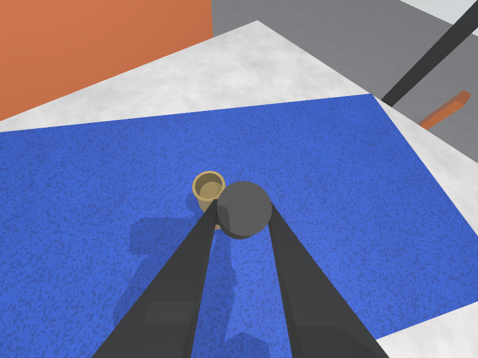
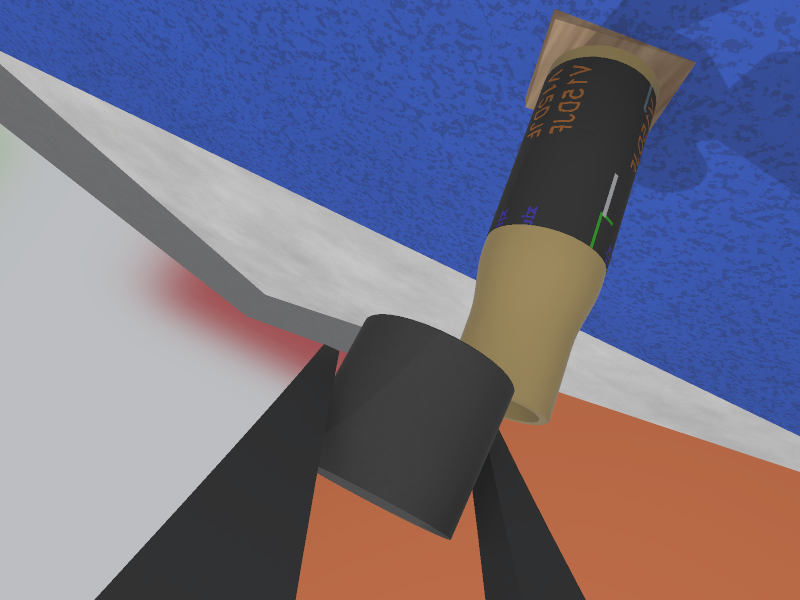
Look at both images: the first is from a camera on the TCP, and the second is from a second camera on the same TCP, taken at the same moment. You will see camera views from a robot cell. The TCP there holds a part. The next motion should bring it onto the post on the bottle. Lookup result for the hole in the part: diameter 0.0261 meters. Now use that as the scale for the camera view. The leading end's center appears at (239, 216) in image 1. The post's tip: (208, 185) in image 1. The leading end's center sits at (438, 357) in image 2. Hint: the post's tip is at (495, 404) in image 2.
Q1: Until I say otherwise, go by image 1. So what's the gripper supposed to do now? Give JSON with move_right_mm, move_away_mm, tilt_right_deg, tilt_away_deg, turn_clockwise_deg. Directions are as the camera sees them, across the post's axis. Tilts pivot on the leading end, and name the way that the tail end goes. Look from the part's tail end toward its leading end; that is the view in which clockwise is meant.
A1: {"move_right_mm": -15.4, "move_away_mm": 30.1, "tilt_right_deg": -5, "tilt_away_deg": 3, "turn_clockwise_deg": 0}
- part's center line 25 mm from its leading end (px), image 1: (244, 208)
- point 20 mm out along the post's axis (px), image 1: (203, 174)
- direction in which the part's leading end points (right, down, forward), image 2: [0.44, -0.83, 0.34]
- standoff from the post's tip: 2 mm
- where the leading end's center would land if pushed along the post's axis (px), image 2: (441, 349)
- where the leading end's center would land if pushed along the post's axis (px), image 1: (239, 216)
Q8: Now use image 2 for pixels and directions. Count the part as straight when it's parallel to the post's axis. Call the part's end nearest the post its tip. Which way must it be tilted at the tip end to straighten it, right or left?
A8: left
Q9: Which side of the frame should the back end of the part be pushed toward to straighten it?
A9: Right
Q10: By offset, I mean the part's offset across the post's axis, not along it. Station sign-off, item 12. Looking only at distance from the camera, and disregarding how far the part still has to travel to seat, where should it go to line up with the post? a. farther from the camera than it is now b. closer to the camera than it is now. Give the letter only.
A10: a
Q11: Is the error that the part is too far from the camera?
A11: No
